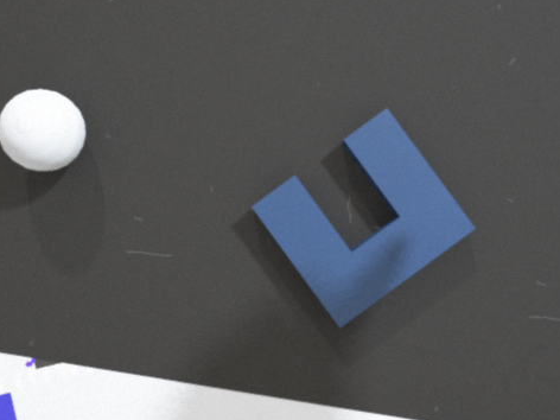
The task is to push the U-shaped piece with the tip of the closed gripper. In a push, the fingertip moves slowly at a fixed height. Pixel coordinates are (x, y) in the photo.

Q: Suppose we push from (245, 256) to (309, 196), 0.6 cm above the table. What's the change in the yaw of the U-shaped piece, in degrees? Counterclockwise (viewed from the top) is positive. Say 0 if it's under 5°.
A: -24
